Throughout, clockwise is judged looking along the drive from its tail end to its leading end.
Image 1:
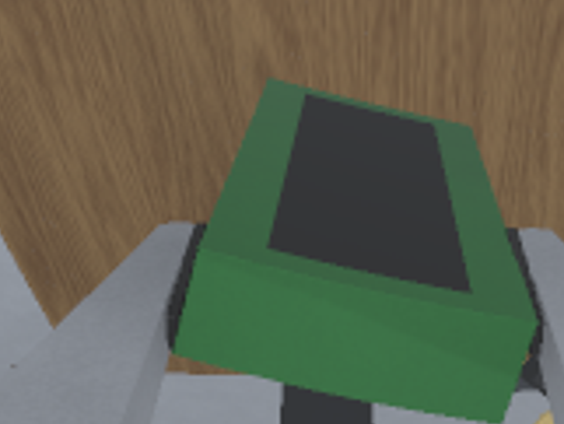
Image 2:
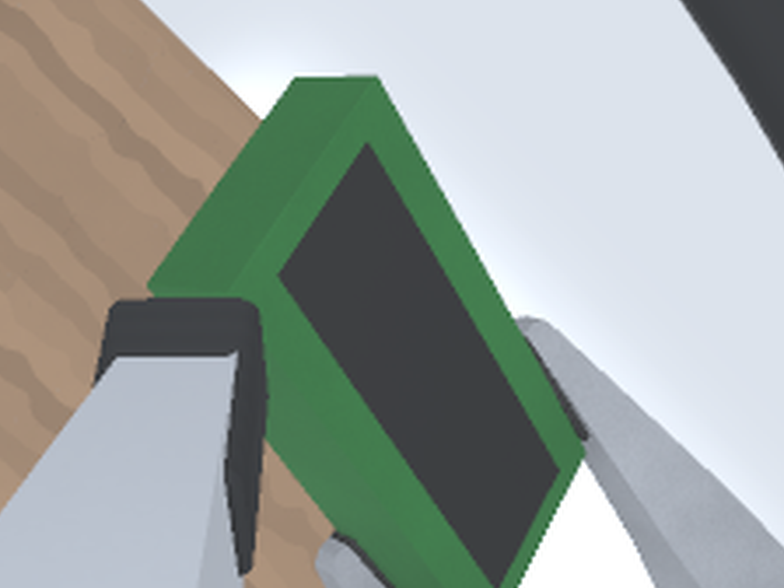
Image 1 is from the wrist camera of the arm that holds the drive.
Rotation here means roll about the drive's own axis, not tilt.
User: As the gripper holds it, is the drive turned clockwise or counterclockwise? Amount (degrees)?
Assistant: 13 deg clockwise

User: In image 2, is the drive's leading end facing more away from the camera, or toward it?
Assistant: Toward
